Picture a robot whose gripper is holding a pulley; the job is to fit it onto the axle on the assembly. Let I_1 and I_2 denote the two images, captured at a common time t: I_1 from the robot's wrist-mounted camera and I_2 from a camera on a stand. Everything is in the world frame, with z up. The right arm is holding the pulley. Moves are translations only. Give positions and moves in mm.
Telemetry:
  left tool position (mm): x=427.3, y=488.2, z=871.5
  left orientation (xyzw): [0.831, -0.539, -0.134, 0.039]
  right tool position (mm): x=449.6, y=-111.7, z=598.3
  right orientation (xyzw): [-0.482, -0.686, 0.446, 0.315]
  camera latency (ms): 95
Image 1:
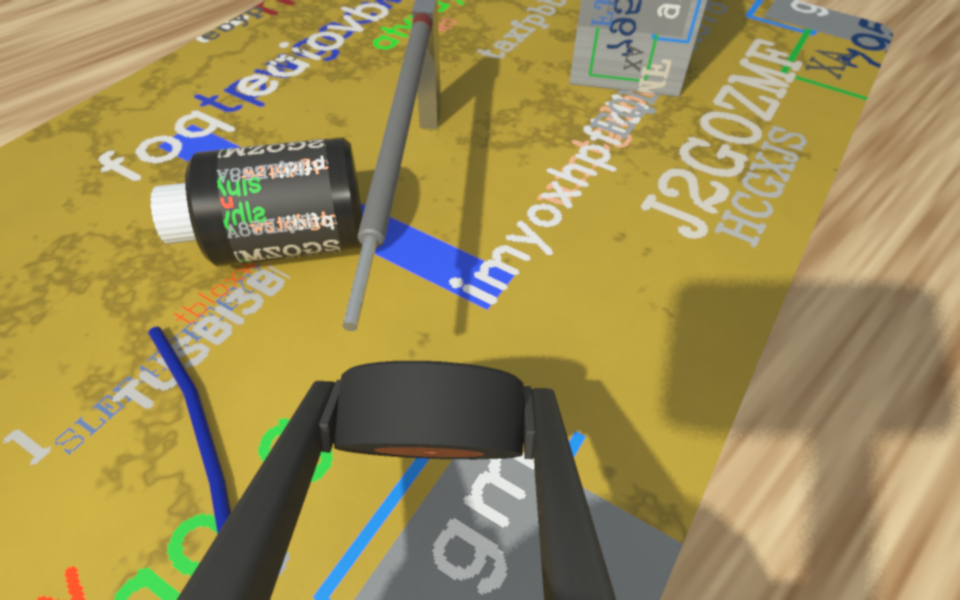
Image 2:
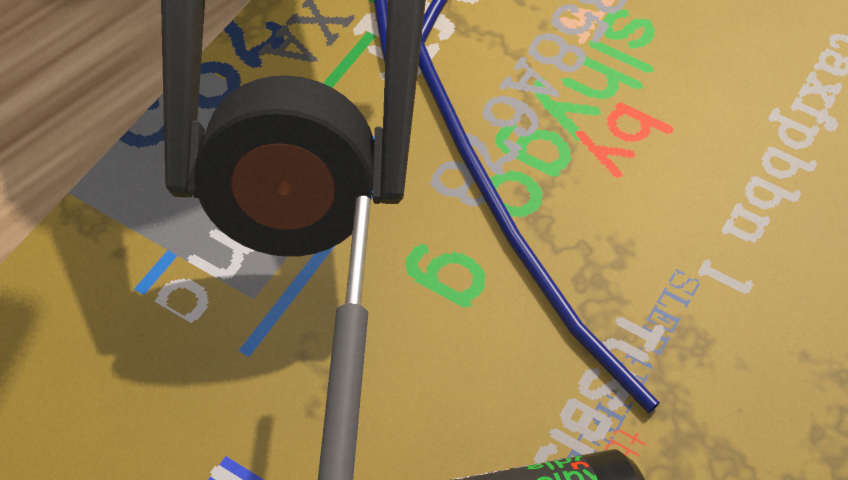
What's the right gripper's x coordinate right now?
449.6

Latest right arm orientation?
[-0.482, -0.686, 0.446, 0.315]
